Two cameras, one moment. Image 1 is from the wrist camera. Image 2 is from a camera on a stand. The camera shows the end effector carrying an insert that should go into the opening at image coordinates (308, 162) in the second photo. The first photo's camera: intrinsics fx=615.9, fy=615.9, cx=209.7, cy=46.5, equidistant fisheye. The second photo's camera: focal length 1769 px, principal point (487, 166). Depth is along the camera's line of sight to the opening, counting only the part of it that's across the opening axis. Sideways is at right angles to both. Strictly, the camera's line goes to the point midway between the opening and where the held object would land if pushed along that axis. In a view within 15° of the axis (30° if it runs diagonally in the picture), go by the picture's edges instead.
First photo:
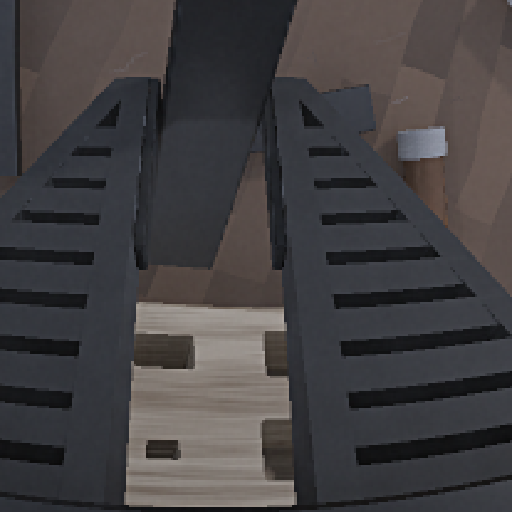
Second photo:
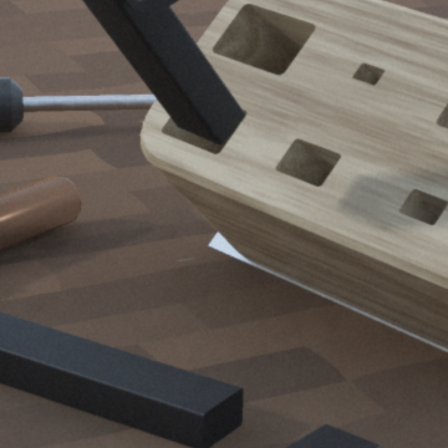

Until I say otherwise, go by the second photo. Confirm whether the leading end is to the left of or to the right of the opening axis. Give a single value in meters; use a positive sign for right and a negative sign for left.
-0.0084
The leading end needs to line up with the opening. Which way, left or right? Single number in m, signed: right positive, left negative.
0.0084
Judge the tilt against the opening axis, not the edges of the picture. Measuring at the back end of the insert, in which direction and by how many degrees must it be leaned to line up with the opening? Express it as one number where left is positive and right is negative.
+5°
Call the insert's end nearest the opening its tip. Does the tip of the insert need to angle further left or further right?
Further right
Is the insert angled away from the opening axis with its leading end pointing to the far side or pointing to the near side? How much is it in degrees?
2° to the near side
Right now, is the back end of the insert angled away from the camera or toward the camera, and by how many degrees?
Away from the camera, 2 degrees
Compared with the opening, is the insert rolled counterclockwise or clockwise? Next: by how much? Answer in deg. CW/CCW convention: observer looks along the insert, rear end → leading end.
2° clockwise
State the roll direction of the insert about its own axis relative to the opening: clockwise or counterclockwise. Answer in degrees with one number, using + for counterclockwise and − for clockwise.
-2
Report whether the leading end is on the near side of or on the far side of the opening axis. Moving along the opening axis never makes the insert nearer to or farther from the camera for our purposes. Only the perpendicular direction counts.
near side
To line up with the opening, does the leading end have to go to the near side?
no
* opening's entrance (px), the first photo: (164, 351)
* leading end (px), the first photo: (178, 247)
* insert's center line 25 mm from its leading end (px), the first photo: (195, 169)
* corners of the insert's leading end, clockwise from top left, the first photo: (145, 226), (213, 232), (212, 269), (142, 263)
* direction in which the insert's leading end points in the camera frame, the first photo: [-0.14, 0.72, 0.68]
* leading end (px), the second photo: (211, 120)
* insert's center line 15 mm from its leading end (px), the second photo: (172, 67)
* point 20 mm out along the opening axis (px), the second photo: (258, 105)
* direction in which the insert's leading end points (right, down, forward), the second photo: [0.34, 0.60, 0.73]
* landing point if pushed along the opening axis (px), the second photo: (282, 198)
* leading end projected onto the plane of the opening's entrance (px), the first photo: (165, 314)
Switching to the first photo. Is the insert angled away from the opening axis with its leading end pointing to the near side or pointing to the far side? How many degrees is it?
5° to the far side
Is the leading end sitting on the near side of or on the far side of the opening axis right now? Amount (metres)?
0.0088 m to the far side
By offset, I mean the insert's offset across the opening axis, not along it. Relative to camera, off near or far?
Far
